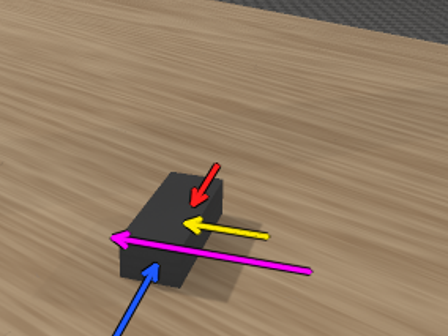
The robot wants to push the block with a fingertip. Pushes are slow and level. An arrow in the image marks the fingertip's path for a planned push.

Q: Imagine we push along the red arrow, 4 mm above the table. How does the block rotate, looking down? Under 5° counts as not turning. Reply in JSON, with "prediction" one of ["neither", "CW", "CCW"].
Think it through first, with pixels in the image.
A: The push goes from (216, 166) to (193, 203).
In the image, it goes mostly down.
The center of mass is at (175, 225). Projected to the push's height, it's at (175, 233).
The push's line passes through the center of mass.
Pushing down, through the center of mass, slides it with almost no turn.
Answer: {"prediction": "neither"}
